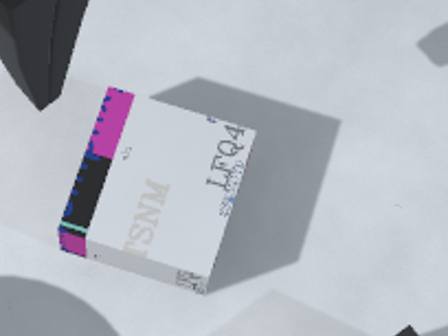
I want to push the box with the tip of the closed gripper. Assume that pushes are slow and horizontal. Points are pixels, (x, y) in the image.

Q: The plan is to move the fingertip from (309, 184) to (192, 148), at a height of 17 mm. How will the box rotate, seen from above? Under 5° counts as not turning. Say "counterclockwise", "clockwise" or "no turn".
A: counterclockwise
